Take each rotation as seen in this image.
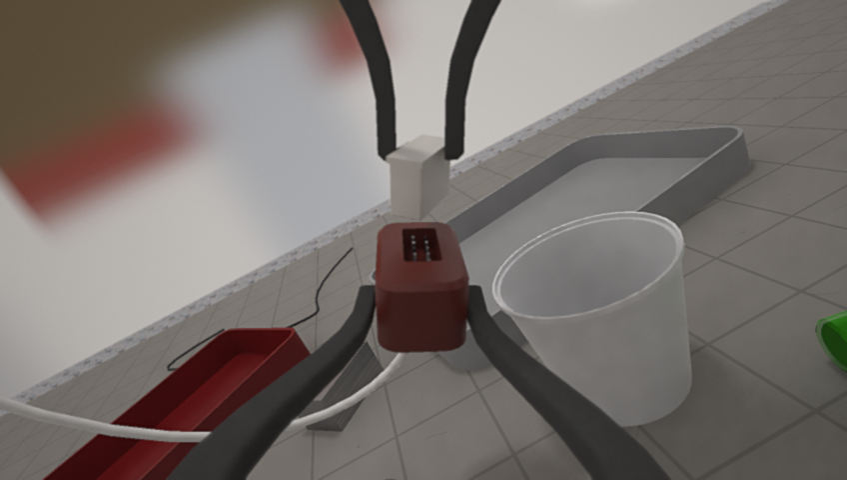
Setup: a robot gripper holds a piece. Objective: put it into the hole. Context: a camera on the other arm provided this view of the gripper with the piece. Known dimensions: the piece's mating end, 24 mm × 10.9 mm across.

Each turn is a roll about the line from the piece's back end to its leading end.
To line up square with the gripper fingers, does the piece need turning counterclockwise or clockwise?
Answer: counterclockwise

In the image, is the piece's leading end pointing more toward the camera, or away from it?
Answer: away

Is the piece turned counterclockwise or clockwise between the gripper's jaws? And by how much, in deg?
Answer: clockwise, 27°
